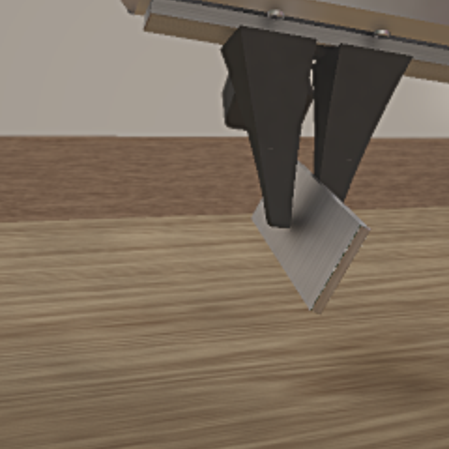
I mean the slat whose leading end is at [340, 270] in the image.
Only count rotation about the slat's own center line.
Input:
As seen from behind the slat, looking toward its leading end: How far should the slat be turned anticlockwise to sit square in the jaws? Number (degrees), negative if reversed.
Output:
-18.4

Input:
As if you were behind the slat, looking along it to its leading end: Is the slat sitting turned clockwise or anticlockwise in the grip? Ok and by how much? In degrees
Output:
Anticlockwise, 18.4 degrees

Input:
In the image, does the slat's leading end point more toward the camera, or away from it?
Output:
Toward

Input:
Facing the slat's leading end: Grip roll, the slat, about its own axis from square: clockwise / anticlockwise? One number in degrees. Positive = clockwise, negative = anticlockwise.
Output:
18.4
